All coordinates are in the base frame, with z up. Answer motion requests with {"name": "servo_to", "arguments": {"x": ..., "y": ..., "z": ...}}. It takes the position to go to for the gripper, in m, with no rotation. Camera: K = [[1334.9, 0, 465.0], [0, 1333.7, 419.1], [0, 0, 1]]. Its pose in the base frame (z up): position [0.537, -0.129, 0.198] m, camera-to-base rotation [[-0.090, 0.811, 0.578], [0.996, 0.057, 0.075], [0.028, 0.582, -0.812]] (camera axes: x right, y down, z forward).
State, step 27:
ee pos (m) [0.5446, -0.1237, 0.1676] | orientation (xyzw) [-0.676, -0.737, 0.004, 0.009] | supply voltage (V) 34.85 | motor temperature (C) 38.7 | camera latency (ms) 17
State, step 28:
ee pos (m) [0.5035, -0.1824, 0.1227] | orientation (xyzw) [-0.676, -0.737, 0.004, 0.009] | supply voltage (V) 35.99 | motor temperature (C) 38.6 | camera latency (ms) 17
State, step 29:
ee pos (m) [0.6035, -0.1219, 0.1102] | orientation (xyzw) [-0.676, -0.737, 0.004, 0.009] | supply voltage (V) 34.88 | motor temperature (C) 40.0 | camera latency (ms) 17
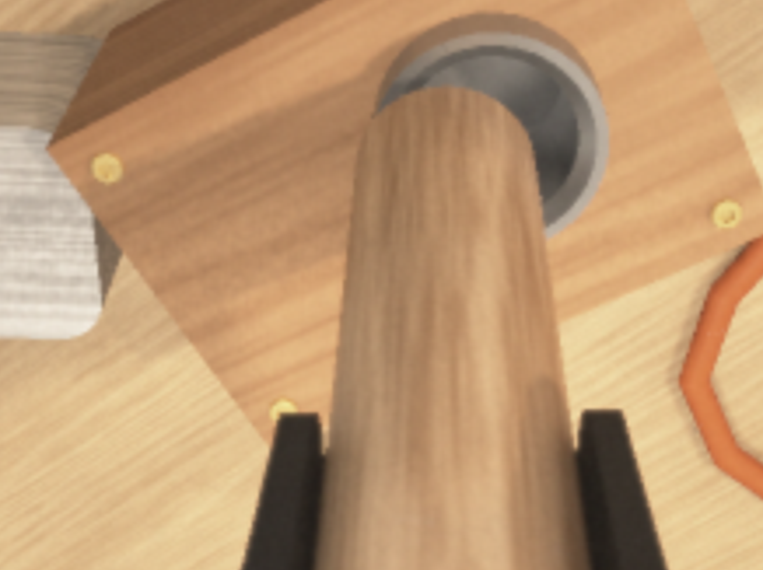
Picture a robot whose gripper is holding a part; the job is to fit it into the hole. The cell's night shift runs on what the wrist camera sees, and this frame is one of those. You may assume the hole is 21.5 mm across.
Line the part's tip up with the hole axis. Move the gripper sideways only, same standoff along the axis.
{"name": "servo_to", "arguments": {"x": 0.6024, "y": -0.1165, "z": 0.1102}}
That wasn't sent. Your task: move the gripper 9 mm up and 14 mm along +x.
{"name": "servo_to", "arguments": {"x": 0.6175, "y": -0.1219, "z": 0.1192}}
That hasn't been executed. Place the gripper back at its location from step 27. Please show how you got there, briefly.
Now at [0.6035, -0.1219, 0.1102]
Move by [-0.0589, -0.0018, 0.0574]
x: 0.6035 - 0.0589 = 0.5446
y: -0.1219 - 0.0018 = -0.1237
z: 0.1102 + 0.0574 = 0.1676
=> {"name": "servo_to", "arguments": {"x": 0.5446, "y": -0.1237, "z": 0.1676}}
